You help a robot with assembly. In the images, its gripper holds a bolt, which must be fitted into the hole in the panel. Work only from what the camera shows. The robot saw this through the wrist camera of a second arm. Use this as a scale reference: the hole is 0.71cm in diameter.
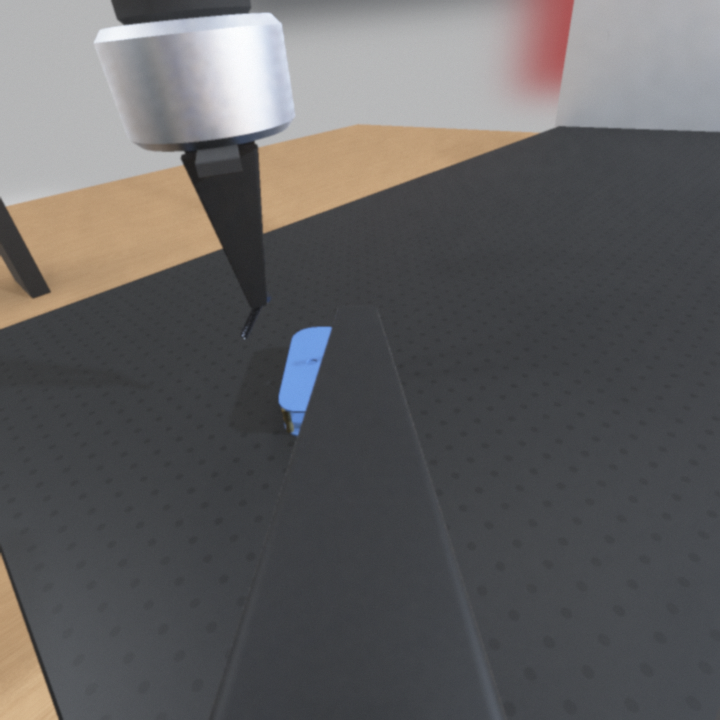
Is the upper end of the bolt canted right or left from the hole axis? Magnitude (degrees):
34 deg right
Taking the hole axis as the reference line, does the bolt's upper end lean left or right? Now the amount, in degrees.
34 deg right
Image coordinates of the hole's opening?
[311, 361]
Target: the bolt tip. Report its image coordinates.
[243, 336]
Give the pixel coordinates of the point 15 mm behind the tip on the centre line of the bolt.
[252, 318]
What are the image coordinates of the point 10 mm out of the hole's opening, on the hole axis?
[309, 350]
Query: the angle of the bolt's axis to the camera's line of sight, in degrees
64
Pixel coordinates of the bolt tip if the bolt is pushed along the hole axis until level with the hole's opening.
[253, 371]
